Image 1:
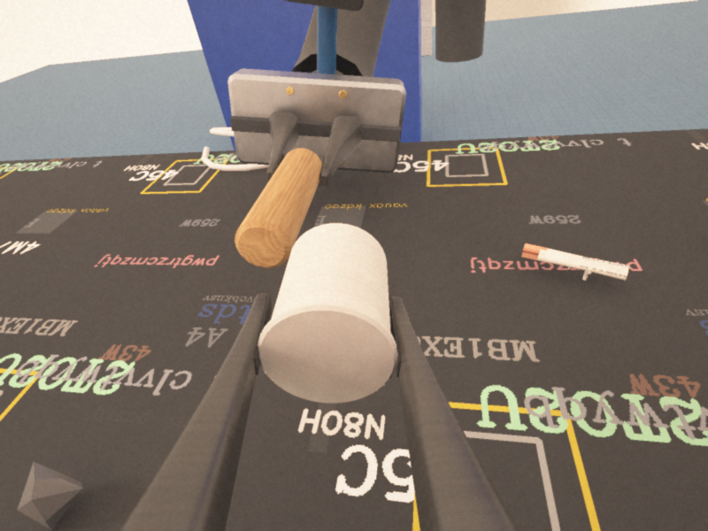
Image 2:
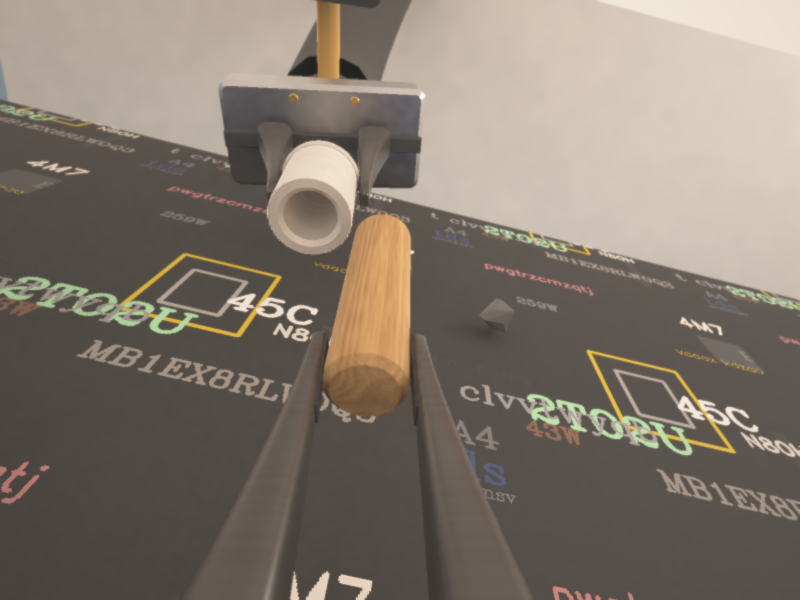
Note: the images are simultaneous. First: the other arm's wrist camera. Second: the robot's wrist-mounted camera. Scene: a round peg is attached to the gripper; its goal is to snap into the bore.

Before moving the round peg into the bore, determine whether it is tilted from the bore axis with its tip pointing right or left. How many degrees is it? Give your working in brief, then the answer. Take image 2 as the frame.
Tip at [382, 237]
50 mm back along its center line: [373, 314]
If it were straight, that would be at [383, 315]
The difference has a component of 9.5 px left
At about 3.36 px/mm, that's 9.5 / 3.36 = 2.8 mm
Its back end leans asin(2.8 / 50) = 3° that way, so its tip points right
Final answer: Right, 3°
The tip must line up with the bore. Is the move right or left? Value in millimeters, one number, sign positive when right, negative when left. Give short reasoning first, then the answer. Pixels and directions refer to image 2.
Tip at [382, 237], bore at [309, 218]
Gap along the axis ≈ 10.6 mm
Pushed straight in, it lands at [382, 225]
Its miss has a component of 73.3 px right
Scale that way ≈ 2.51 px/mm
Offset = 73.3 / 2.51 = 29.2 mm
Final answer: -29.2
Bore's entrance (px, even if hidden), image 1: [338, 265]
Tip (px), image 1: [261, 247]
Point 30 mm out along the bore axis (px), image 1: [343, 223]
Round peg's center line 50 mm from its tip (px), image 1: [290, 191]
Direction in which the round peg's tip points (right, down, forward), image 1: [-0.09, 0.57, -0.82]
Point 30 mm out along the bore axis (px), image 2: [298, 255]
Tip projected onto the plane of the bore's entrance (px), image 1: [254, 263]
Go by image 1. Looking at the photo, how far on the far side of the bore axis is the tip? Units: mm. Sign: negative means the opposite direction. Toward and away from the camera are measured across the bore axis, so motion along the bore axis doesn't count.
8.5
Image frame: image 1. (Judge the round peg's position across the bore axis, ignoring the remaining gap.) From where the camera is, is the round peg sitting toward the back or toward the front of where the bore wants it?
back
